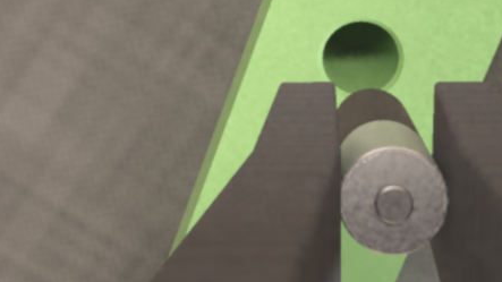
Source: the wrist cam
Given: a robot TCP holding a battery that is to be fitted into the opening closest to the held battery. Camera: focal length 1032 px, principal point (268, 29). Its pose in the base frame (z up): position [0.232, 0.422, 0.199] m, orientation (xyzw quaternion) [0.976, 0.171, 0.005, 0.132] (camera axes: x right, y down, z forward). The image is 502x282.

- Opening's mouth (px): (360, 59)
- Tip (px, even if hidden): (371, 125)
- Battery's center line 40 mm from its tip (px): (390, 192)
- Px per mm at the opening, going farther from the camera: 5.9
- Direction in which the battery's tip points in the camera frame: [0.05, -0.07, 1.00]
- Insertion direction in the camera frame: [0.03, -0.26, 0.97]
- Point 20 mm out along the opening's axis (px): (367, 99)
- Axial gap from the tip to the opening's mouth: 28 mm
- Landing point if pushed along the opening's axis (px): (360, 66)
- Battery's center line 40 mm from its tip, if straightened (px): (395, 266)

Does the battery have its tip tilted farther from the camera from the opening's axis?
Yes

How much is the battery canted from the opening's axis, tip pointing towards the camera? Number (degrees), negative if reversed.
-11

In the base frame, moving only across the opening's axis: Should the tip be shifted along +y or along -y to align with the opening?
+y

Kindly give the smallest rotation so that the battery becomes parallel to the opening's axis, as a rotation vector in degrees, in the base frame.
[10, 5, 0]

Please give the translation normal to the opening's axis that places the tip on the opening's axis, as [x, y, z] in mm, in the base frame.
[-0.4, 1.0, 0.0]
